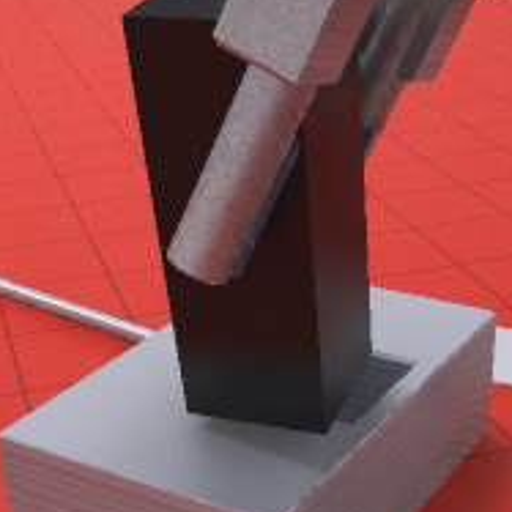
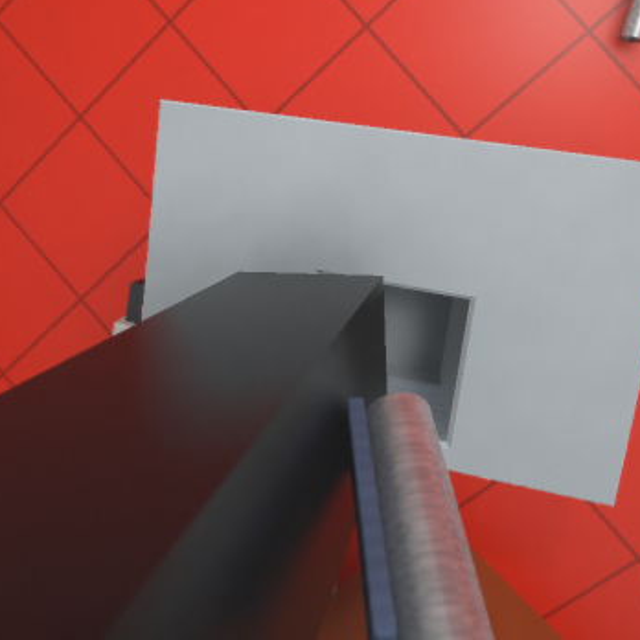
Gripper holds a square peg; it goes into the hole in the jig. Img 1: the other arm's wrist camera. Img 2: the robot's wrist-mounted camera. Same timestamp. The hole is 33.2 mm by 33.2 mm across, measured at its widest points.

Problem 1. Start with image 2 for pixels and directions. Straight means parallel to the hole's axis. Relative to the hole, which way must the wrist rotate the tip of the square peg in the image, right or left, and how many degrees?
Left, 6 degrees

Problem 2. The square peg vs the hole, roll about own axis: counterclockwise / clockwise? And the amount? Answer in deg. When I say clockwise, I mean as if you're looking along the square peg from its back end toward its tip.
Counterclockwise, 10 deg

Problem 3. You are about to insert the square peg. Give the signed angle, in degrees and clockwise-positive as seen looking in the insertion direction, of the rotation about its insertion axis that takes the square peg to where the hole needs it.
+10°

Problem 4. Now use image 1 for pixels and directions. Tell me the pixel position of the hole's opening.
(322, 375)

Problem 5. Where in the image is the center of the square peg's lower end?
(282, 382)

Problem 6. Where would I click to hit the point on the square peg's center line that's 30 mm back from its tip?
(270, 265)

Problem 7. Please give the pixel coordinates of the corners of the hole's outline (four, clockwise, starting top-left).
(225, 389), (297, 334), (415, 362), (350, 422)

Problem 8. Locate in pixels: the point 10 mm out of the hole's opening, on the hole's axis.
(321, 337)

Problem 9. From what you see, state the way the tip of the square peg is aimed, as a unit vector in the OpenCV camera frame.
[0.08, 0.79, 0.61]

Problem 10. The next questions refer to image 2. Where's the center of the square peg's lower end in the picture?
(311, 347)

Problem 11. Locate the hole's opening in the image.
(382, 359)

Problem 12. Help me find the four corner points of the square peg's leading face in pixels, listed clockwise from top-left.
(238, 271), (383, 275), (388, 427), (246, 412)

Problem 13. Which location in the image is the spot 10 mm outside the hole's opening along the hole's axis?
(378, 380)

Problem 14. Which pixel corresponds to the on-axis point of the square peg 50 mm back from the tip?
(178, 503)

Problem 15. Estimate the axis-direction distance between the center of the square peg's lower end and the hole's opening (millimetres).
4.9 mm

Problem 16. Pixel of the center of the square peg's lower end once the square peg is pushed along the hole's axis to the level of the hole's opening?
(316, 339)

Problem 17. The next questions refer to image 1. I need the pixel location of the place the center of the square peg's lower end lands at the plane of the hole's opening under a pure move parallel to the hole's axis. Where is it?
(282, 401)

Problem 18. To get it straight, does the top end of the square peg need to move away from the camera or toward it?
Away

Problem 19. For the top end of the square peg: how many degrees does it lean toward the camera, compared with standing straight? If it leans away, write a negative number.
+6°
